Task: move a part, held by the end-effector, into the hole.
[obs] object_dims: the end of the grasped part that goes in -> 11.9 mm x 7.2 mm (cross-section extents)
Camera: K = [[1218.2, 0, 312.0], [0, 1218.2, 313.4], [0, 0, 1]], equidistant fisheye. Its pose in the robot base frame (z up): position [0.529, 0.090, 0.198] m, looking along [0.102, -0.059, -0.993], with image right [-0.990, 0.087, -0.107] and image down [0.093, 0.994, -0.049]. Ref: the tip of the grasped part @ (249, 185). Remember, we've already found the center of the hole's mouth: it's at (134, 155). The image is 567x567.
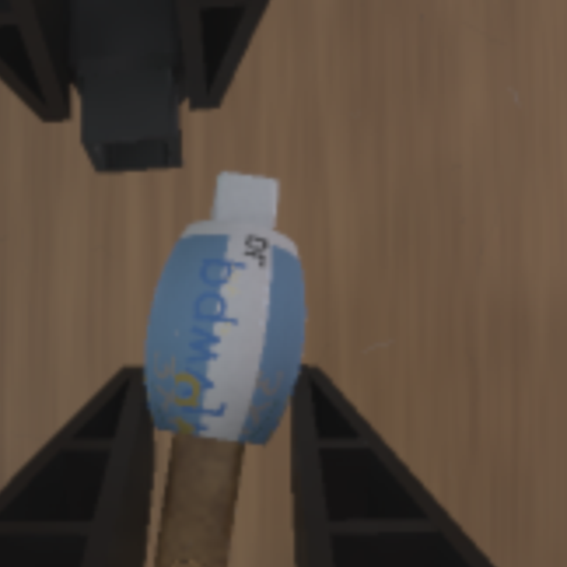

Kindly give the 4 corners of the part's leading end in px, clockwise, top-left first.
(219, 171), (278, 179), (276, 199), (222, 191)

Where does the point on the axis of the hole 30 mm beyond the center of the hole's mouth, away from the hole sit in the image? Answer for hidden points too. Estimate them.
(150, 415)

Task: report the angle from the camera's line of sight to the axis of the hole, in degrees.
75 degrees

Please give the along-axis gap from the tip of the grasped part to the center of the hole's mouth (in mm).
3.1 mm

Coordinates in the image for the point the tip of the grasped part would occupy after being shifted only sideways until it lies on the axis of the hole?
(136, 181)

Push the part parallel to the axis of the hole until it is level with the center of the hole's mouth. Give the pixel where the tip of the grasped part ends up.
(247, 160)

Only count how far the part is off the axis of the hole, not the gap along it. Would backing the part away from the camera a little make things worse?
Yes

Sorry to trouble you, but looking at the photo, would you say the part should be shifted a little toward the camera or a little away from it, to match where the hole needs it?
toward

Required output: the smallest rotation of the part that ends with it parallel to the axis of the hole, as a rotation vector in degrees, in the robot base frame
[-1, -1, 13]

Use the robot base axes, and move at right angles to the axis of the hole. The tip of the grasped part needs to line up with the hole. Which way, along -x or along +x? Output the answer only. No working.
+x

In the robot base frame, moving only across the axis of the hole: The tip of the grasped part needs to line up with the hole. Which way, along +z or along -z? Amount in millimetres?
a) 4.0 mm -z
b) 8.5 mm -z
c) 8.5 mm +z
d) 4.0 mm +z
c

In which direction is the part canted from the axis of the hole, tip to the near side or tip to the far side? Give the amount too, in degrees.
near side, 1 degree

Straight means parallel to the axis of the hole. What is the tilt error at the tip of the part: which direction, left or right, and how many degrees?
Right, 13°

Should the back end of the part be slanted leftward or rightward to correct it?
It should be slanted rightward.

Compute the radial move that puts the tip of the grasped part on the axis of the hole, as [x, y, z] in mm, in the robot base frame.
[11.9, -0.5, 8.5]

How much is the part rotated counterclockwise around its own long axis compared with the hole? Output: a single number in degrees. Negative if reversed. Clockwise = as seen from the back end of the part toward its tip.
0
